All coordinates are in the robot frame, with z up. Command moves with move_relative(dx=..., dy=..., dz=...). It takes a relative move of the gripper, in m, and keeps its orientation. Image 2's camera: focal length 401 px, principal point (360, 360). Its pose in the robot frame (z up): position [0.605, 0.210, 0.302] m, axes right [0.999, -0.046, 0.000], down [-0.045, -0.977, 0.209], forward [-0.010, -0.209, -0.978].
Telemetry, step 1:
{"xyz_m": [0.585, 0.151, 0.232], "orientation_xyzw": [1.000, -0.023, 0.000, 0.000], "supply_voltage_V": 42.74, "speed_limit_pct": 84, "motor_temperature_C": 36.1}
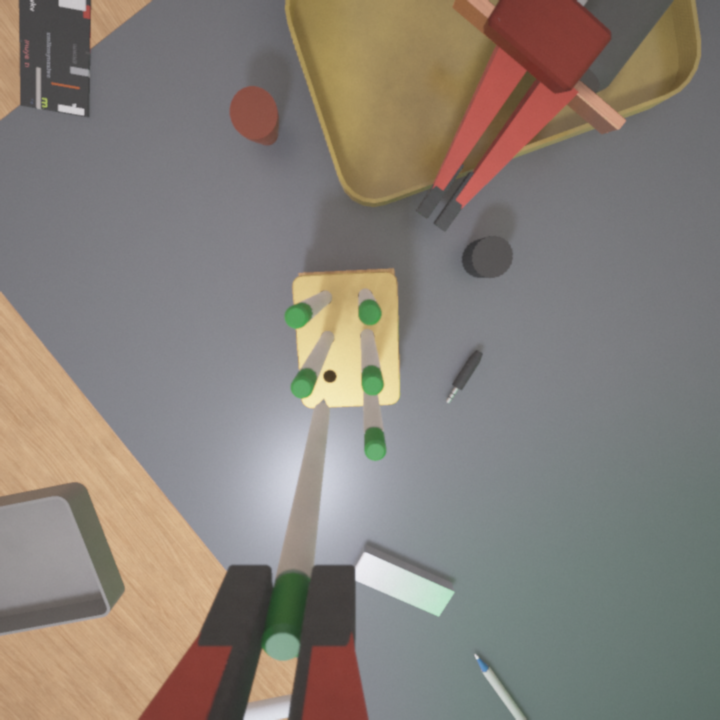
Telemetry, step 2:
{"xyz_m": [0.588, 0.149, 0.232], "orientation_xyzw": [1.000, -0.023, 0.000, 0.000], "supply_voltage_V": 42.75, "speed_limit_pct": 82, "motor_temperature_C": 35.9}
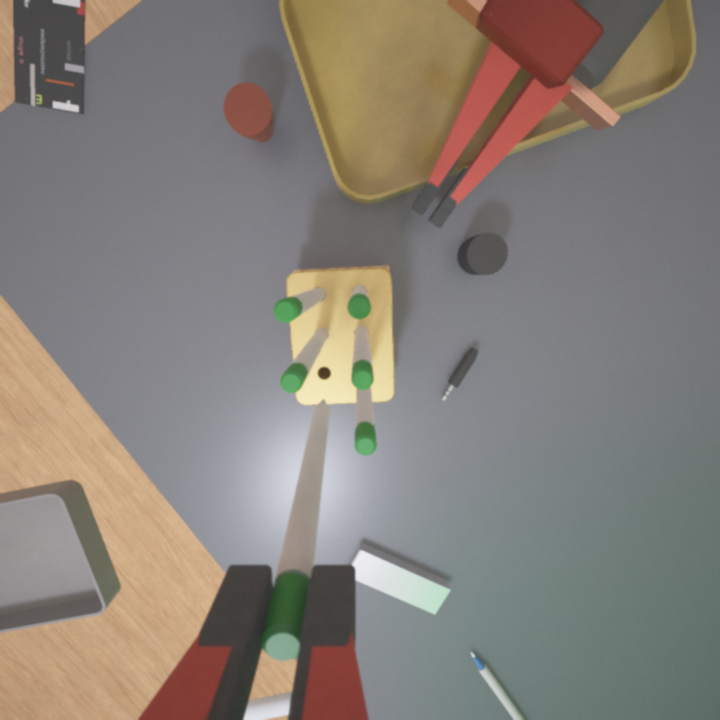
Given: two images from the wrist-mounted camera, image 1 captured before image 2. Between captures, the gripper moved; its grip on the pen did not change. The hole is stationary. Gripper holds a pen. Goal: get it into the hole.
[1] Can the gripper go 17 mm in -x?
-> move_relative(dx=-0.017, dy=0.000, dz=0.000)
